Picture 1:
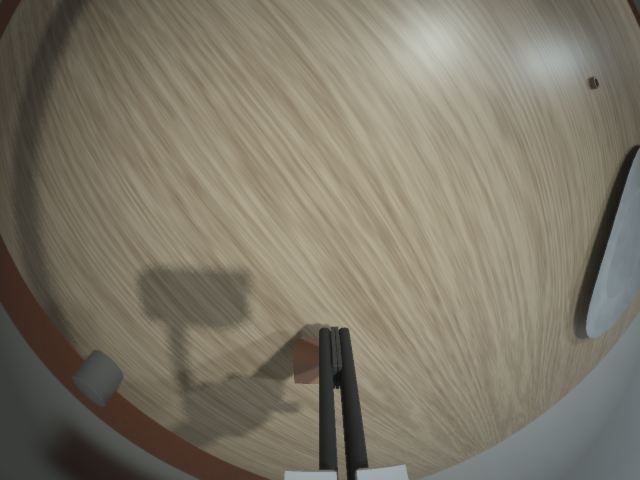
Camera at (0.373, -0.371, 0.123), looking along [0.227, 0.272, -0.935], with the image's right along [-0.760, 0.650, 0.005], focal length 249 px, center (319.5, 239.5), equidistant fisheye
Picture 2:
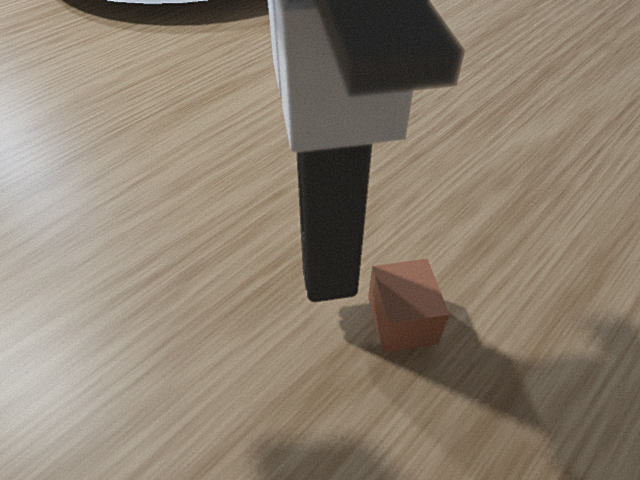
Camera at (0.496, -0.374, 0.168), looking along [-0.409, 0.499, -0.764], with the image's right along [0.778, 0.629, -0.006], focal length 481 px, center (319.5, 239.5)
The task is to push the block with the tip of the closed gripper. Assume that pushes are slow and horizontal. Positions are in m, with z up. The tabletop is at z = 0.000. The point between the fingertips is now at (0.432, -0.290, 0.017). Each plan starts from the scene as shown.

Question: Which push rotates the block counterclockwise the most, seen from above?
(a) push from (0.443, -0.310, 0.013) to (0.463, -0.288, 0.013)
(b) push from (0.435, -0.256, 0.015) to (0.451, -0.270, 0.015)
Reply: (a)
